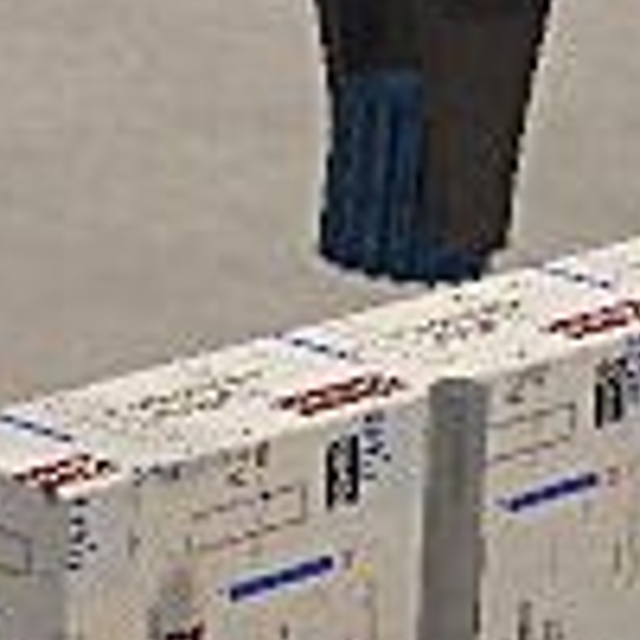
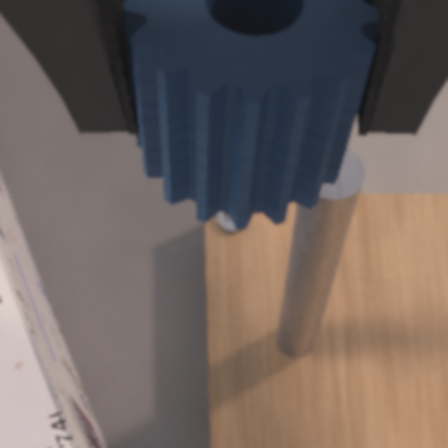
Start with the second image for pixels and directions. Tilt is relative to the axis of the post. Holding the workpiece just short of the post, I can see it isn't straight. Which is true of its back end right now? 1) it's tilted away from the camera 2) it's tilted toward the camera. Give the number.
1
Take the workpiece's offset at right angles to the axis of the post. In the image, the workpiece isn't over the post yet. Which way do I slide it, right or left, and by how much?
Right, 10.5 mm
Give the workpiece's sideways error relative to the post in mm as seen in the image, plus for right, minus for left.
-10.5 mm
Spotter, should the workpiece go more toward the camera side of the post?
No
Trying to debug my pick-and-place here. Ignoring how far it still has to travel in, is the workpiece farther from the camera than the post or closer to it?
Closer
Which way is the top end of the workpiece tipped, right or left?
It's tipped right.
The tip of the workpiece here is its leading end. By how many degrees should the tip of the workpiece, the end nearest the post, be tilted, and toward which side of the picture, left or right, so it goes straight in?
1.8° to the right
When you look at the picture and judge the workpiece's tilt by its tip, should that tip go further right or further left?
The tip should go further right.
